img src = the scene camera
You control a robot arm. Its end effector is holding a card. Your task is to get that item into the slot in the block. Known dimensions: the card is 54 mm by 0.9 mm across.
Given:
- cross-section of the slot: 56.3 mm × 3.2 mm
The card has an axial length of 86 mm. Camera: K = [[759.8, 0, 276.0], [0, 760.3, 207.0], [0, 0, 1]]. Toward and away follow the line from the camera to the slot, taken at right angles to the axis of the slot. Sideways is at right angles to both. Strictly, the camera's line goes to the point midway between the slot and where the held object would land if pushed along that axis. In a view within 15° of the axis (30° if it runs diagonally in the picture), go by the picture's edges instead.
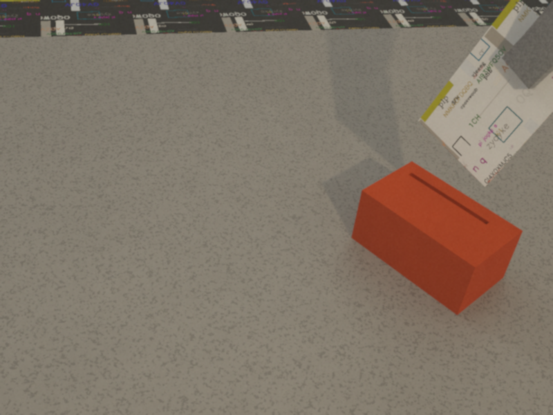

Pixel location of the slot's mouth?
(447, 197)

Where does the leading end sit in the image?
(451, 153)

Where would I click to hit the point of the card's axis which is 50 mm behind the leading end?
(507, 84)

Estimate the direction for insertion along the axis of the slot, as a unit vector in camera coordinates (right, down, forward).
[-0.10, 0.76, 0.64]

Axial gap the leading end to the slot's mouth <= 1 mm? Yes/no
no

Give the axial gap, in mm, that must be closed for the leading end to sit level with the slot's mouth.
28.3 mm

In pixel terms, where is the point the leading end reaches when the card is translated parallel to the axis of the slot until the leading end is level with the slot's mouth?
(439, 192)

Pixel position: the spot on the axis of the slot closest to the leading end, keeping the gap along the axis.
(460, 158)

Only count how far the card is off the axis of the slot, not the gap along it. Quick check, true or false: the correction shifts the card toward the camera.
True

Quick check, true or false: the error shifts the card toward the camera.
False

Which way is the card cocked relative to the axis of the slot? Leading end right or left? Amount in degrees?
left, 20 degrees

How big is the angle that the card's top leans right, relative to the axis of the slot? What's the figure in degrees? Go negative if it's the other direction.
+20

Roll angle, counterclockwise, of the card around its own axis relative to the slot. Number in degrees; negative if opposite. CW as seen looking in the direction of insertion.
0

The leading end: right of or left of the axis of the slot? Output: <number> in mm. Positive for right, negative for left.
-5.7

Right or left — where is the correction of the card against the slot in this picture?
Right
